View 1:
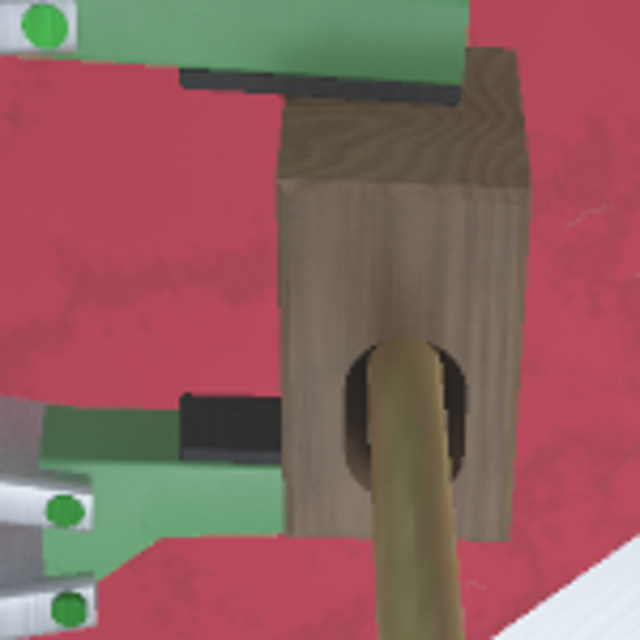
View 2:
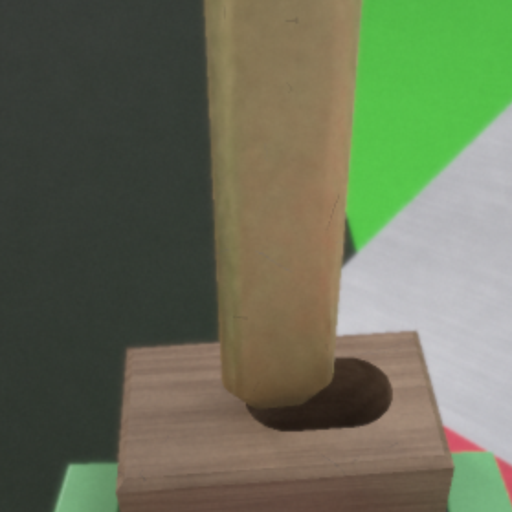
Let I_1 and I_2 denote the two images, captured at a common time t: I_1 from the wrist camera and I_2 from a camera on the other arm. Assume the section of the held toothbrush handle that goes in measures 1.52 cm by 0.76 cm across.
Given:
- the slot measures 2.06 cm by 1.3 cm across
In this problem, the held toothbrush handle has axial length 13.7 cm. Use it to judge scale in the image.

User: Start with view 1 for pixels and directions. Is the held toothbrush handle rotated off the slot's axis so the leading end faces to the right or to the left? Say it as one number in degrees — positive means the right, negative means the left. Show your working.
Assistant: Leading end at (405, 378)
30 mm back along its center line: (415, 552)
If it were straight, that would be at (405, 544)
The difference has a component of 9.8 px to the right
At about 10.63 px/mm, that's 9.8 / 10.63 = 0.9 mm
Its back end leans asin(0.9 / 30) = 2° that way, so its leading end points to the left
So: -2

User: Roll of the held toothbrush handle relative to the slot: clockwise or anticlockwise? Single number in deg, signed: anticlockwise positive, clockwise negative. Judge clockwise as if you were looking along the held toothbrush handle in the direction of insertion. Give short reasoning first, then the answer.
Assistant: Across its leading end, its midline runs from (383, 379) to (426, 377)
Matched to the slot, that would run from (383, 377) to (426, 378)
So it's rolled about 4° anticlockwise
So: 4

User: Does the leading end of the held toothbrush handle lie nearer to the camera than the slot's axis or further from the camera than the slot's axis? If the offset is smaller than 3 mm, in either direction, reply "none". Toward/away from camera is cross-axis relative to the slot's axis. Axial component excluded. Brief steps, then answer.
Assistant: View 1: leading end at (405, 378), slot at (405, 422)
View 2: leading end at (277, 394), slot at (318, 392)
Let g be the gap along the axis, d the offset away from view 1's camera, and s the offset to the right in view 1
s ≈ 0.0 mm
In view 1 it looks -4.7 mm out along the axis: 0.54 g + 0.84 d = -4.7
In view 2 it looks -5.7 mm across the axis (right is positive): 0.99 d - 0.15 s = -5.7
Solving: g = 0.3 mm, d = -5.8 mm
So: Nearer

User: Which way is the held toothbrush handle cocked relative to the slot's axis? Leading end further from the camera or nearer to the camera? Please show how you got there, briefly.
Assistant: Leading end at (405, 378)
30 mm back along its center line: (415, 552)
If it were straight, that would be at (405, 544)
The difference has a component of 7.9 px further from the camera
At about 8.59 px/mm, that's 7.9 / 8.59 = 0.9 mm
Its back end leans asin(0.9 / 30) = 2° that way, so its leading end points nearer to the camera
So: Nearer
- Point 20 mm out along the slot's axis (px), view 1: (405, 530)
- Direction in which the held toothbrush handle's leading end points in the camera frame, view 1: [-0.10, -0.66, 0.74]
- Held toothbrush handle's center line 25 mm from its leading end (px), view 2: (279, 251)
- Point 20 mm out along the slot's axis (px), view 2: (321, 285)
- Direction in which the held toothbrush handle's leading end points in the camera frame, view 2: [-0.03, 0.75, 0.66]
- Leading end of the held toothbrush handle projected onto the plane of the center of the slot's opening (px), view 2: (277, 396)
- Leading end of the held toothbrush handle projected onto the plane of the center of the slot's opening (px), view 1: (405, 376)
